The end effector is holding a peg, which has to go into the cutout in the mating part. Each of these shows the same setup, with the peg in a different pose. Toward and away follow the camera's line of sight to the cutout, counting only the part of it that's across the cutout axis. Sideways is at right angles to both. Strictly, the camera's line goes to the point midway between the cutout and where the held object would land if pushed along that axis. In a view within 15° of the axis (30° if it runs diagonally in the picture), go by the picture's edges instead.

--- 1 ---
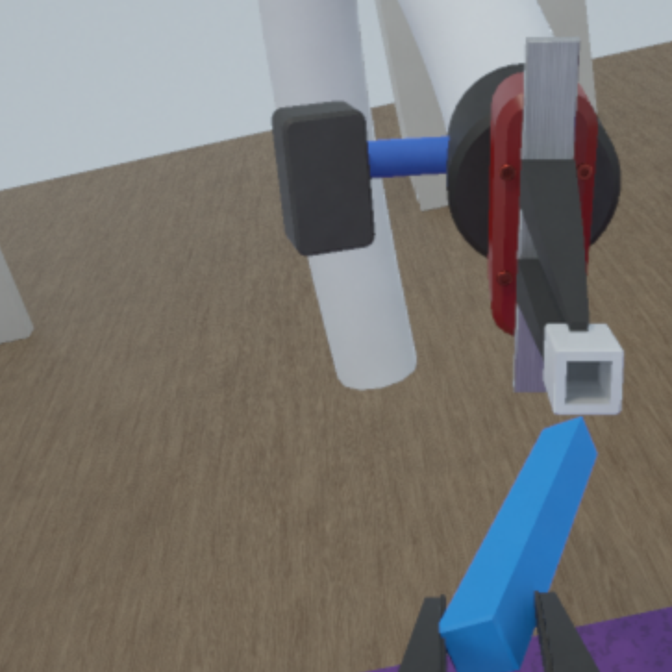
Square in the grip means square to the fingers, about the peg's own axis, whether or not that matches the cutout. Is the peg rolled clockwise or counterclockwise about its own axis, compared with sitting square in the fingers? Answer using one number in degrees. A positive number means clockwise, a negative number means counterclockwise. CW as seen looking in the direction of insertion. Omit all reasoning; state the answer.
-21

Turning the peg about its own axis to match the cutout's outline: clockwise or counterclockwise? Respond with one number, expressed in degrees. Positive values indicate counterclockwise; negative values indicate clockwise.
-24

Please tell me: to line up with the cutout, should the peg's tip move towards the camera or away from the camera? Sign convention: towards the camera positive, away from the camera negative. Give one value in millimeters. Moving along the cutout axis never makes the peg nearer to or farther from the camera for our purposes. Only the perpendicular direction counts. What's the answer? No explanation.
+6.0

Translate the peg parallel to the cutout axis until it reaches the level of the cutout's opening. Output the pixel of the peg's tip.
[563, 420]

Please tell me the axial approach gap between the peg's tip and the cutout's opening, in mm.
12.6 mm

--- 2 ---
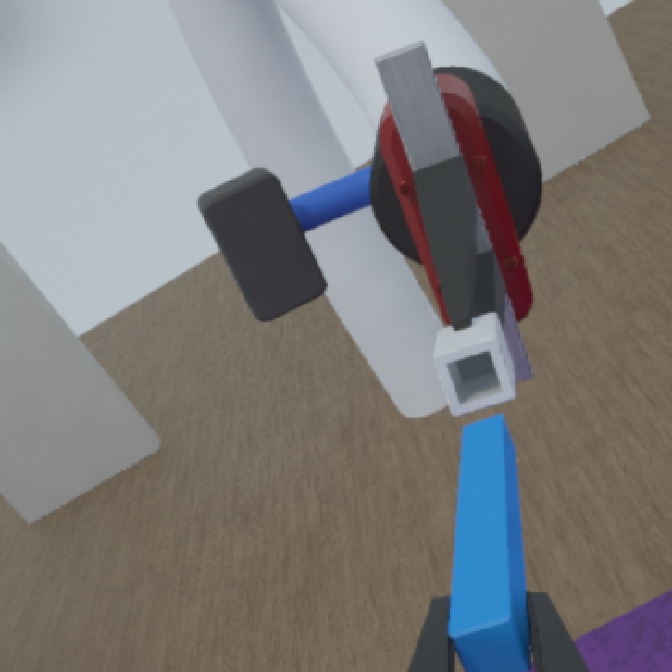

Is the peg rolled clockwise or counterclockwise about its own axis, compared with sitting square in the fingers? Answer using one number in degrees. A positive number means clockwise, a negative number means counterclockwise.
-17

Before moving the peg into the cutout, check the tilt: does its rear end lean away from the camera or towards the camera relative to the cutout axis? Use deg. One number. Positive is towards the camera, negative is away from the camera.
0

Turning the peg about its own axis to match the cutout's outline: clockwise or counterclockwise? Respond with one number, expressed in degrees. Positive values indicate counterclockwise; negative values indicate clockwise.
-2

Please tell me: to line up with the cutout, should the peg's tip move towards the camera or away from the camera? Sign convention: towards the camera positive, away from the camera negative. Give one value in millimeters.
+9.9

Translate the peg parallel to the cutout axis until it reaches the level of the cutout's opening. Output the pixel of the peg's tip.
[489, 422]

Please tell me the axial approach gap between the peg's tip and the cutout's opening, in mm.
9.8 mm

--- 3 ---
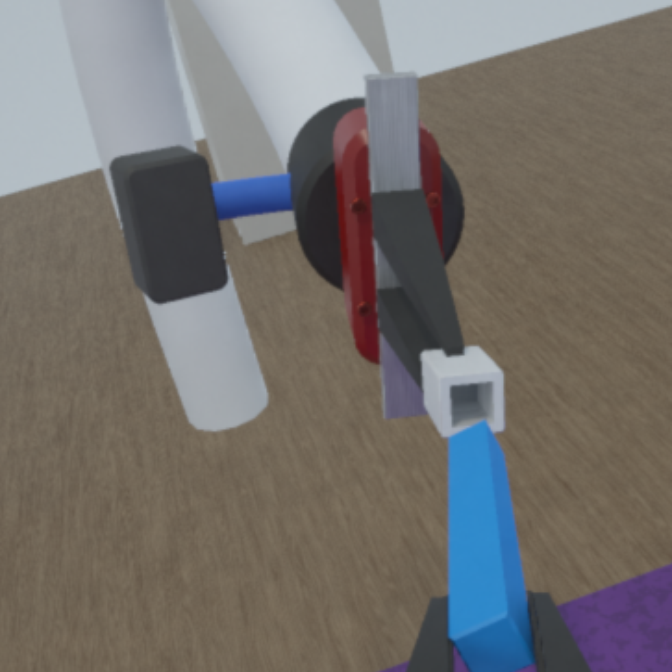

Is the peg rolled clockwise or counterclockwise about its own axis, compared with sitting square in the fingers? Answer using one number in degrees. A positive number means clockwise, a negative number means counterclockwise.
-24

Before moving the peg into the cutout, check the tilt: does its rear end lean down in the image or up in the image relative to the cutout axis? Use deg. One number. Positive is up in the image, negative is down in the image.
0

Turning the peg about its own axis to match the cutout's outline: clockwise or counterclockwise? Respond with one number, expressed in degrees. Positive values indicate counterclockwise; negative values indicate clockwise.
-24

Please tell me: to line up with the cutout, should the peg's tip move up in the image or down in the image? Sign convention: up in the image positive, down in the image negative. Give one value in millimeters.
+4.4

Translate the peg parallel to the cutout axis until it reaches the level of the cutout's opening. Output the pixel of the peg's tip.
[462, 423]

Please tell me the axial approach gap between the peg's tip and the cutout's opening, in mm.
14.7 mm
